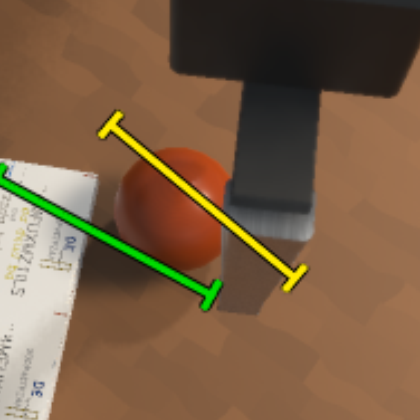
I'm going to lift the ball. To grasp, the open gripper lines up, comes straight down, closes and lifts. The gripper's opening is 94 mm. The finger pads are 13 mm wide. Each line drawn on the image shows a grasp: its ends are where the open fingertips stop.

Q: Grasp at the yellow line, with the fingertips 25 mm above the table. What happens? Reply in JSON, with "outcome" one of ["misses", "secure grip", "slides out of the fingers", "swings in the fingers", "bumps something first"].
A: {"outcome": "secure grip"}
